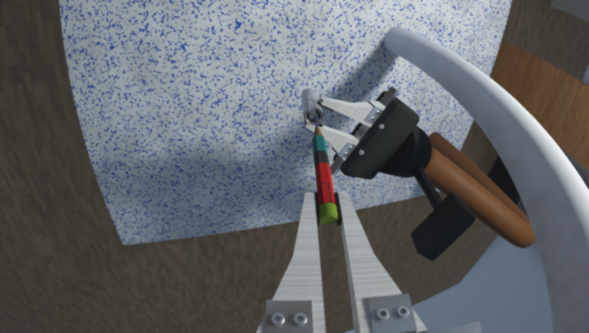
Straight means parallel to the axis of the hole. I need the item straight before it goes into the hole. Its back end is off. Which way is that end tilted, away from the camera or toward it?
Away from the camera.

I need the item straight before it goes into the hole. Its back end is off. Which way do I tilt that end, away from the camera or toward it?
Toward the camera.

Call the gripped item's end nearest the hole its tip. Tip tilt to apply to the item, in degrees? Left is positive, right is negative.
+3°

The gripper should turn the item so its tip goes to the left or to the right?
So the tip goes to the left.

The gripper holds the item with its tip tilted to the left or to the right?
The tip is tilted to the right.
